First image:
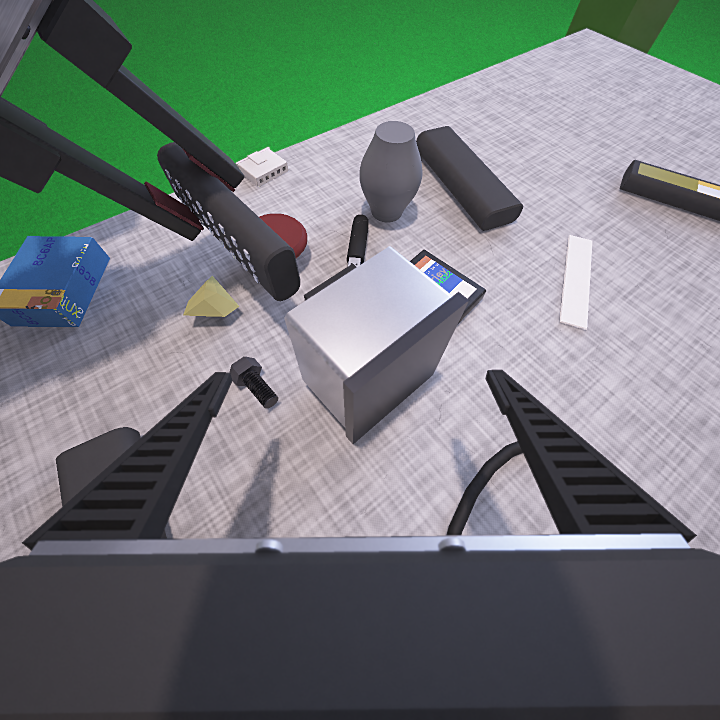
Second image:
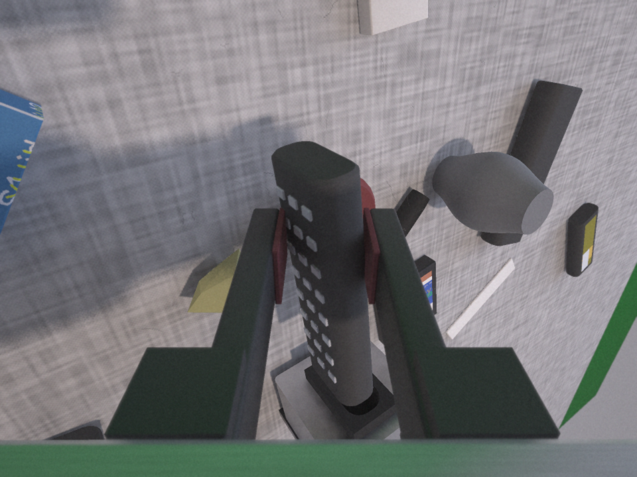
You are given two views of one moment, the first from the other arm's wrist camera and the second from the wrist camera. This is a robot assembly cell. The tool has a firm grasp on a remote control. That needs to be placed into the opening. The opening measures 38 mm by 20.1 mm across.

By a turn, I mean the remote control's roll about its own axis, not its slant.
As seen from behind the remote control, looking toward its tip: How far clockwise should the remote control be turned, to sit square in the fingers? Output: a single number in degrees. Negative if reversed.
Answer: 32

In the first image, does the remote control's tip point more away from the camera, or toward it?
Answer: toward
